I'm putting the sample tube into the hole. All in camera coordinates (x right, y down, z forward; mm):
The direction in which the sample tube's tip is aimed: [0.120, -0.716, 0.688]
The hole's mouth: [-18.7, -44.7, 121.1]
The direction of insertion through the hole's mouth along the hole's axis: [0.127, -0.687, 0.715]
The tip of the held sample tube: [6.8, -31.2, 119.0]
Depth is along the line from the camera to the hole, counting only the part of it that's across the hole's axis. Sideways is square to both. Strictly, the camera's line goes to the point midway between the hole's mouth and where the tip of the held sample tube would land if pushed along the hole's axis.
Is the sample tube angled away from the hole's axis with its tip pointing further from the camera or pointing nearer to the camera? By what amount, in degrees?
Nearer, 2°
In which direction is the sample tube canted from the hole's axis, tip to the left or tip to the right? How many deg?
Left, 1°
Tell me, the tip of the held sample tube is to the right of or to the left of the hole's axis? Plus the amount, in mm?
Right, 27.9 mm
